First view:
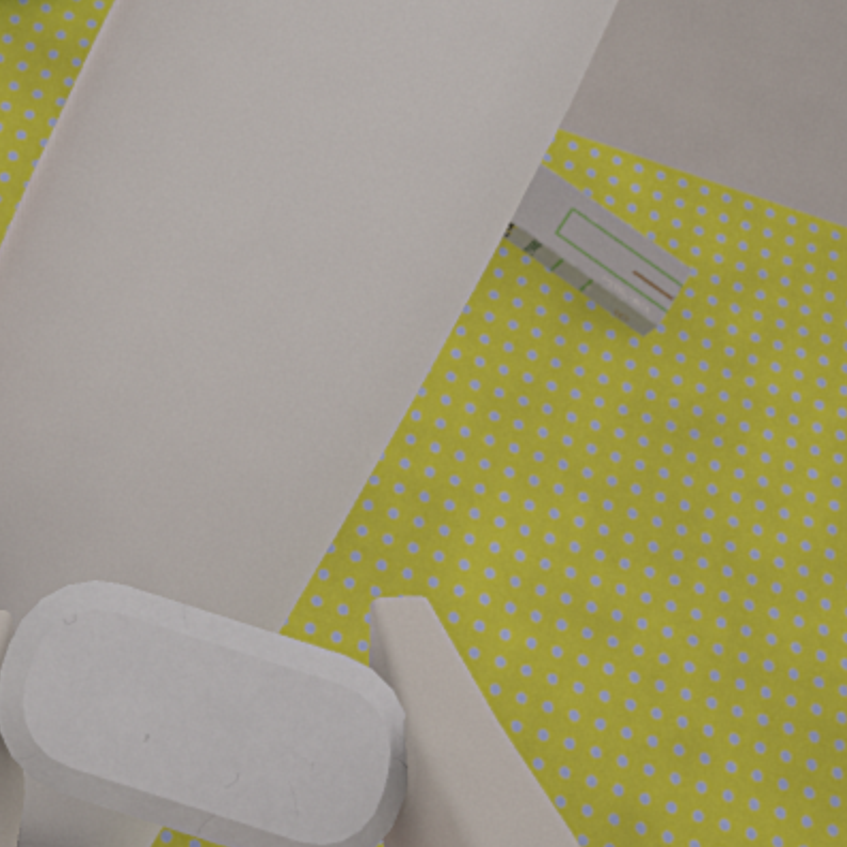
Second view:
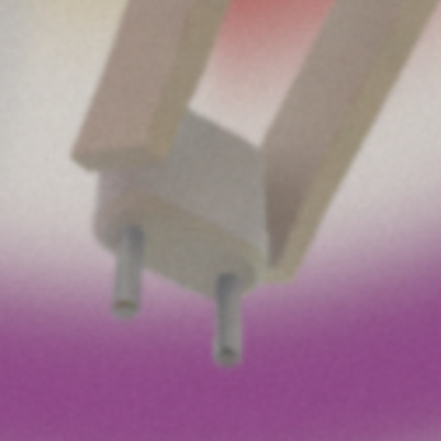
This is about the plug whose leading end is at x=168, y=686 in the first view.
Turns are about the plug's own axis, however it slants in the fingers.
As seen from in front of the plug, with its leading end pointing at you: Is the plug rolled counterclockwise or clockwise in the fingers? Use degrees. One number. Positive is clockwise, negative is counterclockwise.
-19
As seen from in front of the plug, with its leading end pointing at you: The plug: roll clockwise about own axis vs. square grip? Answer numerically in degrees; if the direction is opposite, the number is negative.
-19
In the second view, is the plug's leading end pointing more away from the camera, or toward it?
toward
